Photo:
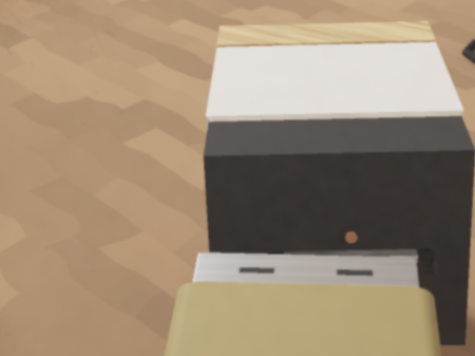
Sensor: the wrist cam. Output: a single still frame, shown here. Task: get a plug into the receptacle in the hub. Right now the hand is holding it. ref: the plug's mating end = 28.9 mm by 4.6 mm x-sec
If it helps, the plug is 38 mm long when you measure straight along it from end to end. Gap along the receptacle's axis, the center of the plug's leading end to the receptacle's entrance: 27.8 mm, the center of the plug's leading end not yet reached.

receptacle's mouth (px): (351, 263)
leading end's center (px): (306, 266)
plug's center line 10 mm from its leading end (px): (304, 327)
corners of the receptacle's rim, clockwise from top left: (264, 252), (437, 248), (436, 274), (265, 278)
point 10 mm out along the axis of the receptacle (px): (356, 304)
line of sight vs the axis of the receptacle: 38 degrees
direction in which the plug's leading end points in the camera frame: [0.06, -0.42, 0.90]
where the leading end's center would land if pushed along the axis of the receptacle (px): (301, 154)

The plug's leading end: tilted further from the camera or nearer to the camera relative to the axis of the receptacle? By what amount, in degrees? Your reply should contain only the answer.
nearer, 6 degrees

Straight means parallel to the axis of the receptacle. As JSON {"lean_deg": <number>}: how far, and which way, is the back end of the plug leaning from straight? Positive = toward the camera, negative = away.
{"lean_deg": -6}

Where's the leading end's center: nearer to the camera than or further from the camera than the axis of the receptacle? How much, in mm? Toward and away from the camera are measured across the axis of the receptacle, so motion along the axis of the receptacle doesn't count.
nearer, 22 mm
